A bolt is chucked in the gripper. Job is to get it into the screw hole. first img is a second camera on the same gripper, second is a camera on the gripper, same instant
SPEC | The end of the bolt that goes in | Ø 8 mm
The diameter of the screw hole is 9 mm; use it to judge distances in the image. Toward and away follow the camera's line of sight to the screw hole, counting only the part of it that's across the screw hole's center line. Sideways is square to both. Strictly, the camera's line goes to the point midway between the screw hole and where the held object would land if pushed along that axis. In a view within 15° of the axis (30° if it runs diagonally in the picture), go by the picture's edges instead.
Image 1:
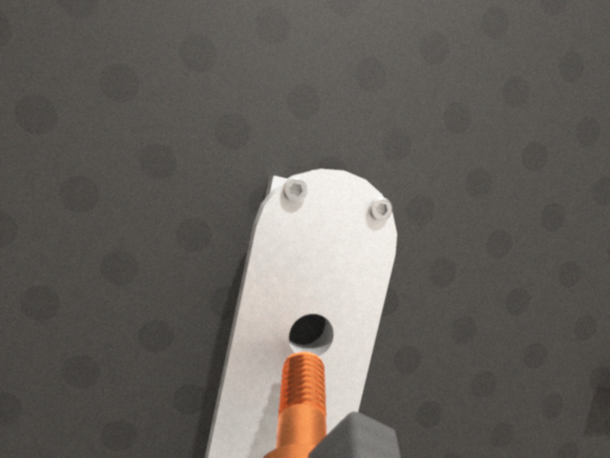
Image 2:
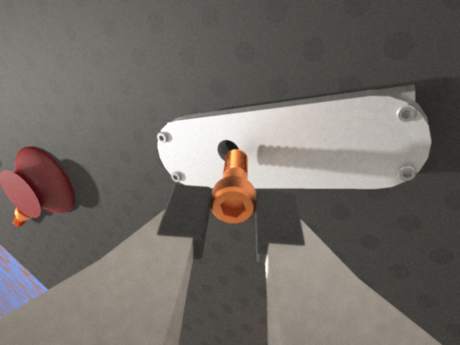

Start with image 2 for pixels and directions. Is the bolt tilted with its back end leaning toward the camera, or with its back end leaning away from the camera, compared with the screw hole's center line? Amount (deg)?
Toward, 14°
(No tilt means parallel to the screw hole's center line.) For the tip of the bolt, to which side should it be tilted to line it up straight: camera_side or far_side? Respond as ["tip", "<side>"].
["tip", "camera_side"]
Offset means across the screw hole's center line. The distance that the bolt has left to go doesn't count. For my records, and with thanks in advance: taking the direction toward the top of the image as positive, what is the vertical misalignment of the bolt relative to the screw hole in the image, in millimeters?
-3.8 mm
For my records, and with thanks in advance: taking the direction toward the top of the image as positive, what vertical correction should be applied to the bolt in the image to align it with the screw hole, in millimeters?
+3.8 mm
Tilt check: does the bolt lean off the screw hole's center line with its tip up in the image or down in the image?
Up
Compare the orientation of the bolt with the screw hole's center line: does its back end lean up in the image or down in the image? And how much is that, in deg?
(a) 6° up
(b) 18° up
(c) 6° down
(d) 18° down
d
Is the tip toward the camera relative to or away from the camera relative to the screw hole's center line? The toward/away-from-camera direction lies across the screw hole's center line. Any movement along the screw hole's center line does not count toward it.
Toward
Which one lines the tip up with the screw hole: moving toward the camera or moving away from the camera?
Away
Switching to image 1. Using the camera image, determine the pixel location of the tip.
[303, 366]
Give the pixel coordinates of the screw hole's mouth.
[311, 336]
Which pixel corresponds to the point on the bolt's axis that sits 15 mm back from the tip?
[301, 438]
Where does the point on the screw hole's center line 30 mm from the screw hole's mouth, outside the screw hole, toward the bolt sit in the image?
[362, 421]
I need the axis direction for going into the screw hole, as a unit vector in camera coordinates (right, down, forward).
[-0.21, -0.13, 0.97]
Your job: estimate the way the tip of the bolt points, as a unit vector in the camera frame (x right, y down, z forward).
[0.01, -0.45, 0.89]
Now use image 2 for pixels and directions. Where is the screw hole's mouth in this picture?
[228, 151]
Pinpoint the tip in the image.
[236, 159]
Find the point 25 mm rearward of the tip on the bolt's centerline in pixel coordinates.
[233, 203]
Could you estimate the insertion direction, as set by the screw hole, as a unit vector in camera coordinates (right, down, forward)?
[0.43, -0.47, 0.77]
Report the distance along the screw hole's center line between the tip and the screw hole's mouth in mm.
3.9 mm
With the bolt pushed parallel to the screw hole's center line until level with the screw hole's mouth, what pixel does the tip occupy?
[241, 154]
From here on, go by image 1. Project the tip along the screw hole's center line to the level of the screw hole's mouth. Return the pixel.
[299, 358]
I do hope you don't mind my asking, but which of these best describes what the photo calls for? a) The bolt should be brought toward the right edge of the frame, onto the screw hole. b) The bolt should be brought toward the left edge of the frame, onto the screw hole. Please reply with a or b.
a
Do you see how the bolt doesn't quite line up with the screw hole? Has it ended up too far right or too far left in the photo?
It's ended up too far left.
